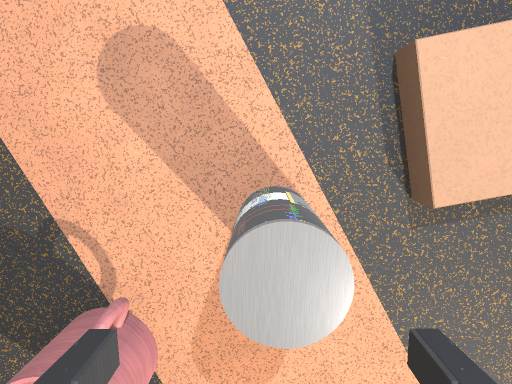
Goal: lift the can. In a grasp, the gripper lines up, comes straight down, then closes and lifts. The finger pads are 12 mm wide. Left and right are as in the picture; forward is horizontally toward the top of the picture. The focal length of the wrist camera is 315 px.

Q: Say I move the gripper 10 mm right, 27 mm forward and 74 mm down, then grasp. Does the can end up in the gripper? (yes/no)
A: no

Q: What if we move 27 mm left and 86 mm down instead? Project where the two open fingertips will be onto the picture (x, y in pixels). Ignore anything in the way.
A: [137, 253] and [293, 252]

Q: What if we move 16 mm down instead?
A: [138, 318] and [387, 317]

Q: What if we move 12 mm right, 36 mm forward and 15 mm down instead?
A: [166, 225] and [432, 223]

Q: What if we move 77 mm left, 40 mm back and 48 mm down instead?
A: [13, 356] and [198, 356]
